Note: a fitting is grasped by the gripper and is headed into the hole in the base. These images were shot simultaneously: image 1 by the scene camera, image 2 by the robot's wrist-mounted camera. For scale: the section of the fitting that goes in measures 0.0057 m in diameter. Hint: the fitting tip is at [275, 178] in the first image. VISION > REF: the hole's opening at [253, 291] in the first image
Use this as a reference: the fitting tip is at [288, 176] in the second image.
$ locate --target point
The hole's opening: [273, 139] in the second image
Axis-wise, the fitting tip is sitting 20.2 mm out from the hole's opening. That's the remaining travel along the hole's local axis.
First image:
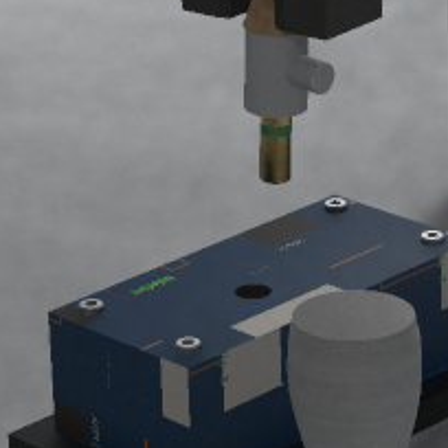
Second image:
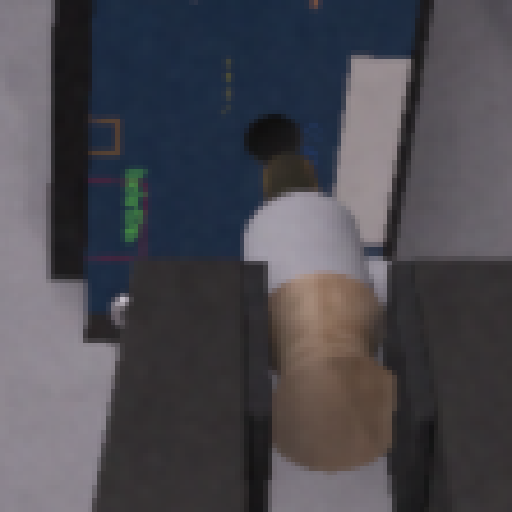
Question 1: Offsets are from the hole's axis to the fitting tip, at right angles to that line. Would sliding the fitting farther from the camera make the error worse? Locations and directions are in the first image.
Yes

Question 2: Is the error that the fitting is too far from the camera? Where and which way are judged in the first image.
Yes

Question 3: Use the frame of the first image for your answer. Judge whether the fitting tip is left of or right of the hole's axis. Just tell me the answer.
Right

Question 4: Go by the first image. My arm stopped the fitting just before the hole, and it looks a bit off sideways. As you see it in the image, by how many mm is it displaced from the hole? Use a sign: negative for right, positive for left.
-5 mm

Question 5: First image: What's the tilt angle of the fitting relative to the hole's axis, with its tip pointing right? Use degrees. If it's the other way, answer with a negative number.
-2
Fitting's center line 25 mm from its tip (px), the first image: [276, 48]
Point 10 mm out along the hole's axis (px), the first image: [251, 240]
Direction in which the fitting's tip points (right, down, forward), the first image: [-0.02, 0.94, 0.33]
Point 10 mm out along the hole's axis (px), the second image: [277, 181]
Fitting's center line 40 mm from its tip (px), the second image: [332, 396]
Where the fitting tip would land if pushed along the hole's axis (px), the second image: [279, 91]
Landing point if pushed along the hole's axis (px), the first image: [278, 281]
